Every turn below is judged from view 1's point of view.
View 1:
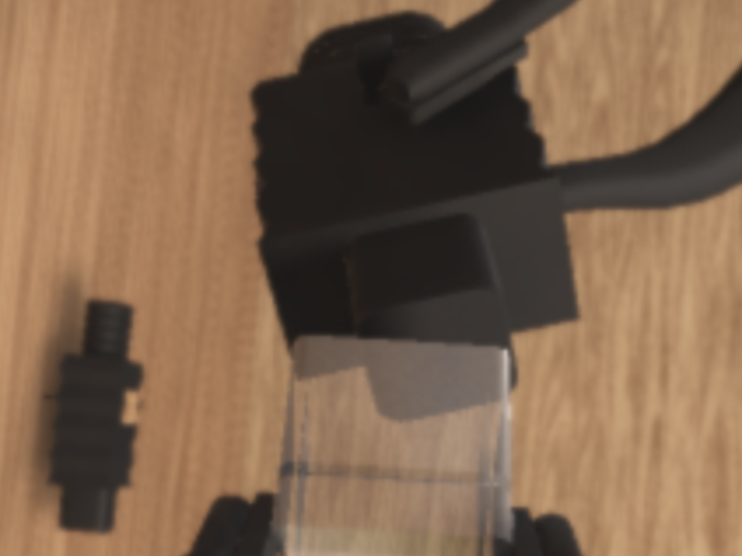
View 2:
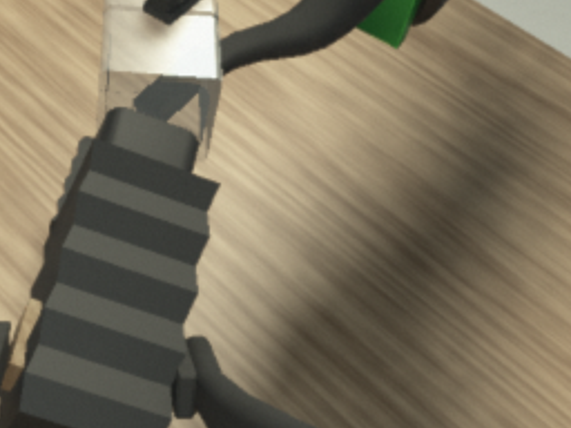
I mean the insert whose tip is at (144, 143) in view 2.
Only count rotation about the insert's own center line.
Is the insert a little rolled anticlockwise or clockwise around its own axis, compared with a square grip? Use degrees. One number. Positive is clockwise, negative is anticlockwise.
-13
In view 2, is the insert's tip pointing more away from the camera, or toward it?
Away
